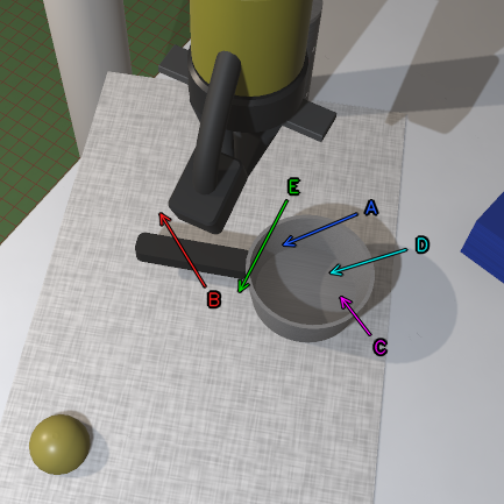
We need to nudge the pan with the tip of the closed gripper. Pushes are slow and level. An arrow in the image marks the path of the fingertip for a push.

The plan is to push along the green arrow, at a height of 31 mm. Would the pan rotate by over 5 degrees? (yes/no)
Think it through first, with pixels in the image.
The push goes from (286, 200) to (239, 290).
In the image, it goes mostly down.
The center of mass is at (297, 282). Projected to the push's height, it's at (298, 275).
The push's line passes left of the center of mass.
Pushing down, left of the center of mass, turns it counterclockwise.
Answer: yes
